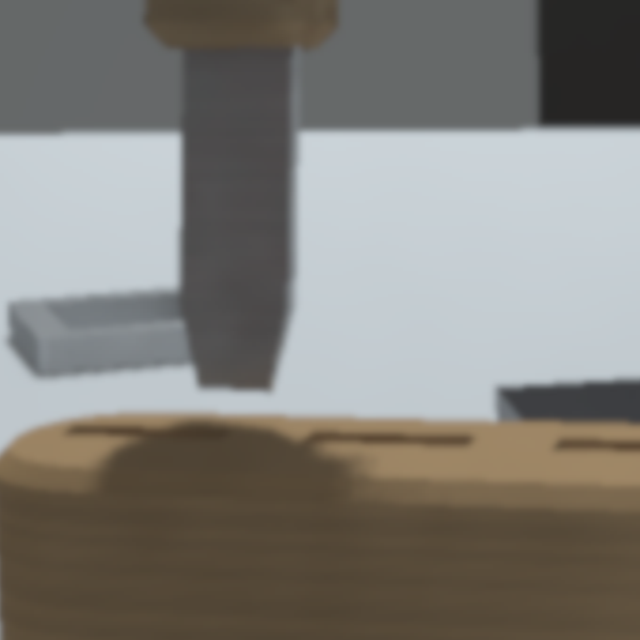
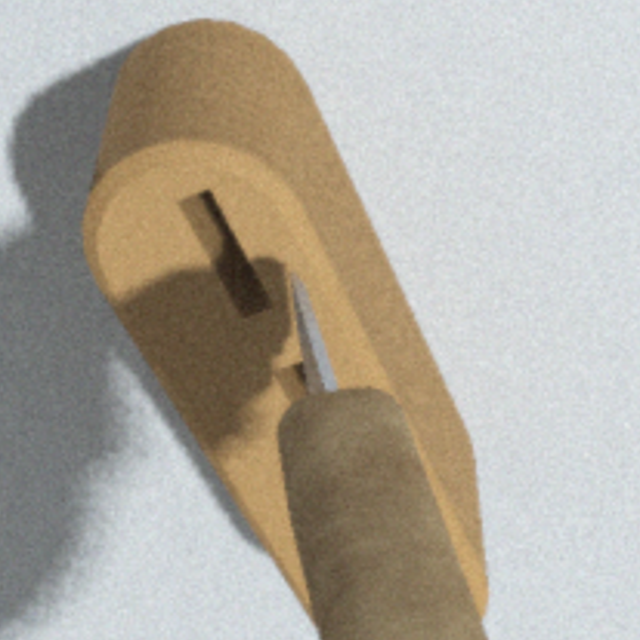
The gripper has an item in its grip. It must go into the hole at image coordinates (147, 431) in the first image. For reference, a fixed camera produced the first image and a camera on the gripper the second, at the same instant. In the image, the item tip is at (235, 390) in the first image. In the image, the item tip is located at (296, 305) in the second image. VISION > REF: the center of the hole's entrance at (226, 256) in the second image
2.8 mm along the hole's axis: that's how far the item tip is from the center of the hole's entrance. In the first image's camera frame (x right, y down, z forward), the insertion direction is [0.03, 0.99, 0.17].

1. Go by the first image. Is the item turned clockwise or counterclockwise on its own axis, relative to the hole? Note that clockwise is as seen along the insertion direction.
Clockwise
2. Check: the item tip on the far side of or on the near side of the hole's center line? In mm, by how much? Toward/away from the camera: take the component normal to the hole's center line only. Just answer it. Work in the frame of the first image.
2.5 mm to the far side
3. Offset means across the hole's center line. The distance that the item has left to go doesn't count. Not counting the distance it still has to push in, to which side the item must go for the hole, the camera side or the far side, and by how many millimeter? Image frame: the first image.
To the camera side, 2.5 mm.
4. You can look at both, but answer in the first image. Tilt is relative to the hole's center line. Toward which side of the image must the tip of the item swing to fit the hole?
Right
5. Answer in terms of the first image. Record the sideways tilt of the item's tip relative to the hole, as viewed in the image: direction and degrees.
Left, 4°
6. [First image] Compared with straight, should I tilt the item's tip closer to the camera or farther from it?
Farther from the camera.
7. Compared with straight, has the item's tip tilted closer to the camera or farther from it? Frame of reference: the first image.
Closer to the camera.
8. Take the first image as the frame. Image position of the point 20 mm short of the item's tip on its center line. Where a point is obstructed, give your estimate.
(238, 170)
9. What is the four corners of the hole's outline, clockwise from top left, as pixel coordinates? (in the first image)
(60, 434), (76, 424), (234, 428), (220, 439)
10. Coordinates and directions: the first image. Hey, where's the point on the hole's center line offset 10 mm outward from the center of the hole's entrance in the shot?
(142, 322)
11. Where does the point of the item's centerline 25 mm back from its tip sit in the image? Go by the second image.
(332, 425)
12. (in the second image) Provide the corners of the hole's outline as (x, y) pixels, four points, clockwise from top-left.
(176, 201), (209, 188), (274, 307), (242, 319)
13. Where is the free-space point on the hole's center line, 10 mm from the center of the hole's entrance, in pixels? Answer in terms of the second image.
(222, 304)
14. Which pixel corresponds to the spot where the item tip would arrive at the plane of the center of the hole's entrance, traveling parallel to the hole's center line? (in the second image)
(296, 292)
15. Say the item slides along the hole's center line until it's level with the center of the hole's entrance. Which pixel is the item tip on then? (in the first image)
(236, 420)
